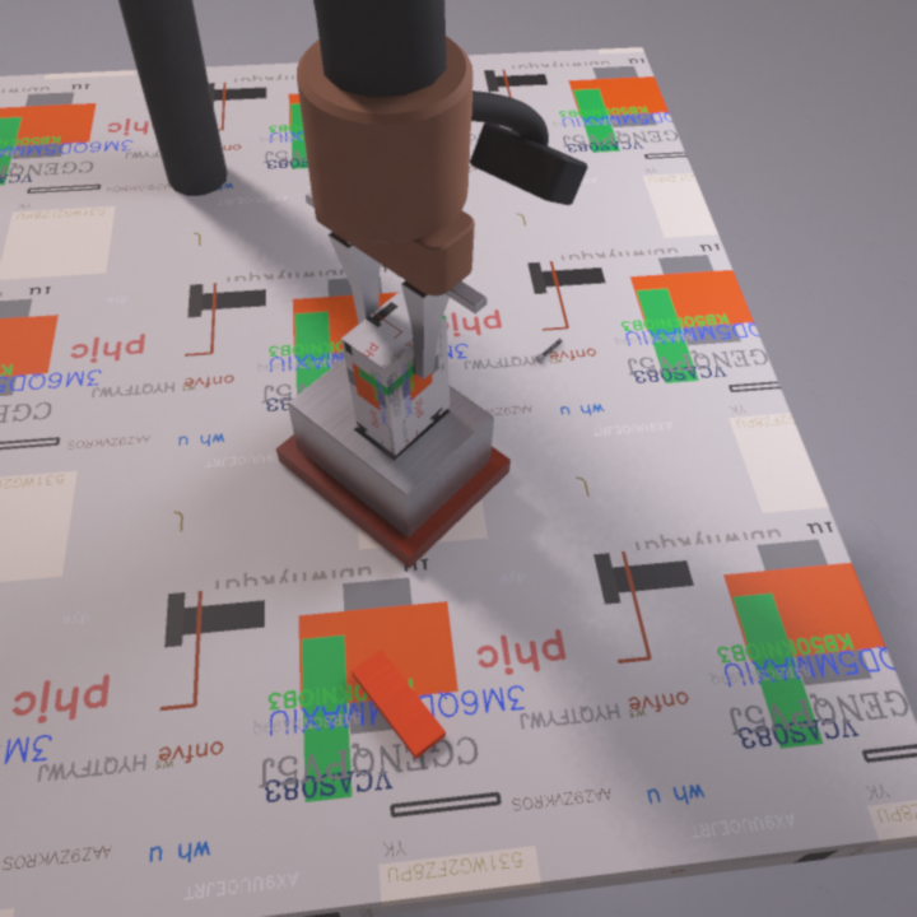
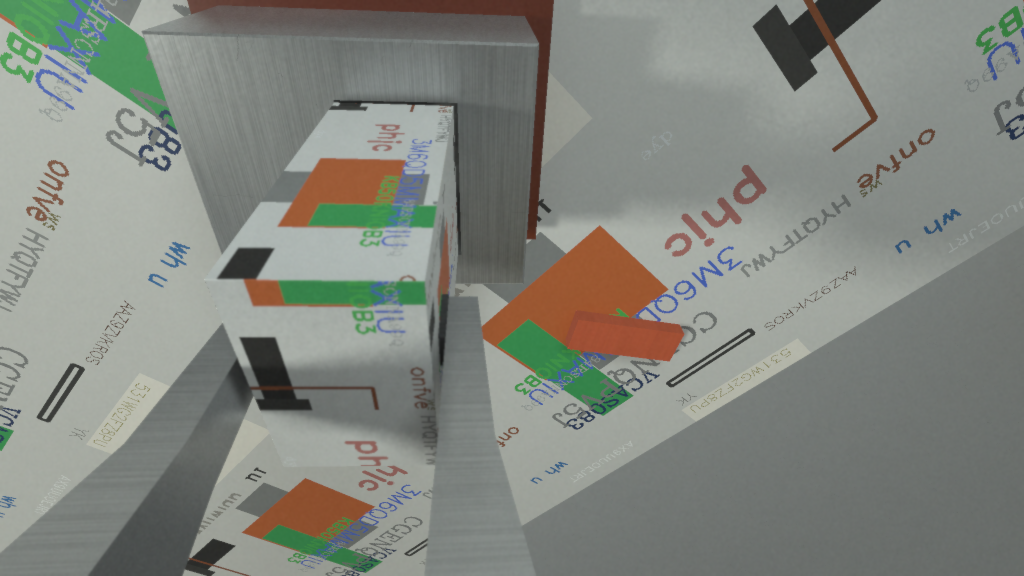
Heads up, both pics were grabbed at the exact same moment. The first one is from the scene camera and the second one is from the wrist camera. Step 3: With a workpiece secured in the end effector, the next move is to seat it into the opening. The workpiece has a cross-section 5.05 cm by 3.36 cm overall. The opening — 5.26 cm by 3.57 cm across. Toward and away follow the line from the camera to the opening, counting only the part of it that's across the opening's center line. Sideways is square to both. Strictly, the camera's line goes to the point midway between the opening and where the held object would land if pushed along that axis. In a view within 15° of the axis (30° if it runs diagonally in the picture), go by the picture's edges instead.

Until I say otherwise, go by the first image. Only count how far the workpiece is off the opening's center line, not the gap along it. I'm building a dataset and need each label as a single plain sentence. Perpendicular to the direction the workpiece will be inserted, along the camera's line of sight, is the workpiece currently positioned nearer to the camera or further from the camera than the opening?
It is positioned further from the camera.
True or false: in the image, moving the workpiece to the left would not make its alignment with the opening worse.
True
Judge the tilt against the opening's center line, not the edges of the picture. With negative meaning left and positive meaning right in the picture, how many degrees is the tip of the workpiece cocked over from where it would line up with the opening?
2°
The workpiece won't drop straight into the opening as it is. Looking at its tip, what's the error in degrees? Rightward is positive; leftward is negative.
+2°
